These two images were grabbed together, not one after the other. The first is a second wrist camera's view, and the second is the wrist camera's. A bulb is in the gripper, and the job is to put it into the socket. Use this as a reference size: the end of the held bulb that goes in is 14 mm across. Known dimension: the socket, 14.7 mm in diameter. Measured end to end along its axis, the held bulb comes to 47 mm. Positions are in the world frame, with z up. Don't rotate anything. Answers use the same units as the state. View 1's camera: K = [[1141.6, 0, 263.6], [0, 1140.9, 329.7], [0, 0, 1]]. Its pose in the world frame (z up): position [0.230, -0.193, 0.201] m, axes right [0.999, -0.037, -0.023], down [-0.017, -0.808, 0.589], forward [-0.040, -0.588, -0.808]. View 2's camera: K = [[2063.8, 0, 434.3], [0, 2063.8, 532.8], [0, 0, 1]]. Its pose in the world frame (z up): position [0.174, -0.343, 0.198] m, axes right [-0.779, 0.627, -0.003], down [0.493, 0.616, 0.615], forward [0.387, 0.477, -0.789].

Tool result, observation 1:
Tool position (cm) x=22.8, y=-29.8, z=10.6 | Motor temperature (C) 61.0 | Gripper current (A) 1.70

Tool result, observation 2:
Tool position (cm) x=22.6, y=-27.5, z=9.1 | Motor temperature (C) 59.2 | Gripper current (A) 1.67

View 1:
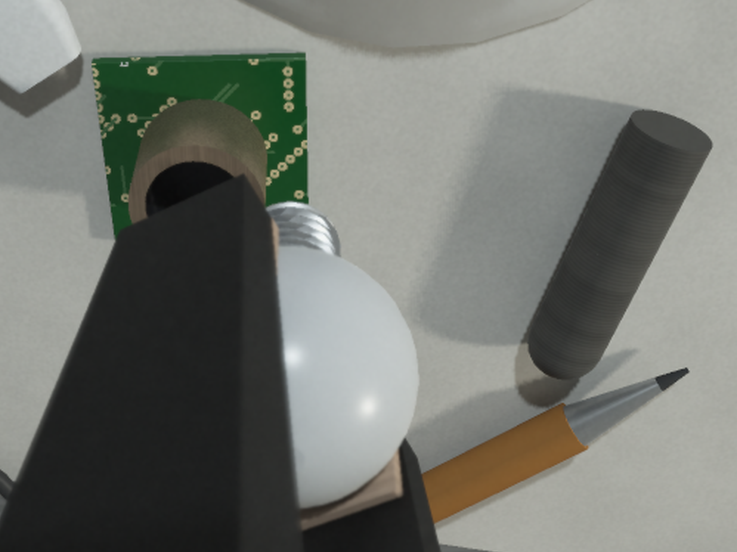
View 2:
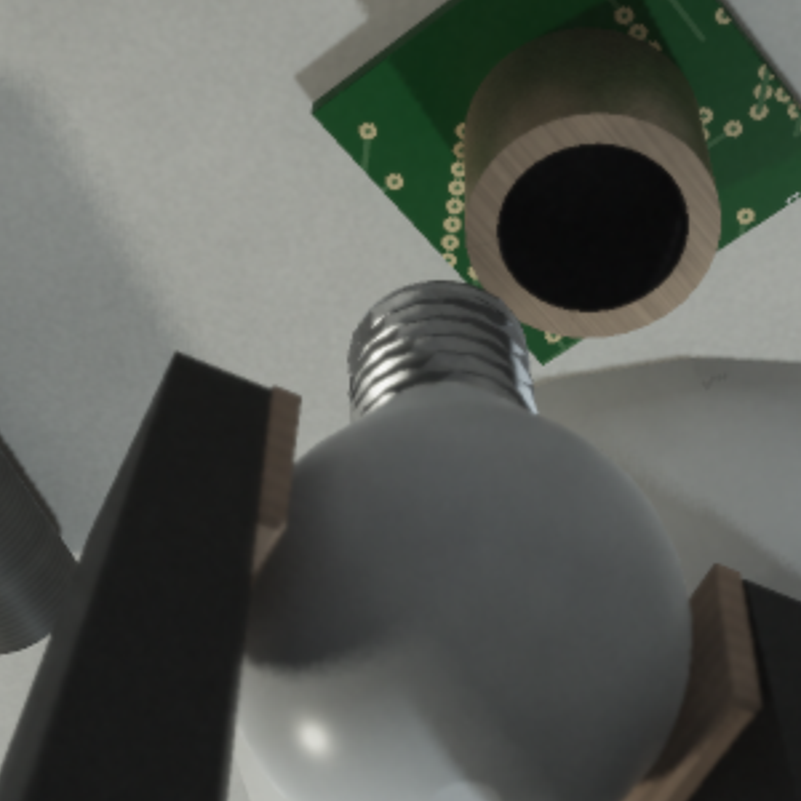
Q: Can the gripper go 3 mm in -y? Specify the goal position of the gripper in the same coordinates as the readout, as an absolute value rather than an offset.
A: x=22.6, y=-27.8, z=9.1

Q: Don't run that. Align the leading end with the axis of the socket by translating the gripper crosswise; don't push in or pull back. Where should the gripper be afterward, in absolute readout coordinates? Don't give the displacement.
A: x=21.3, y=-27.3, z=9.1
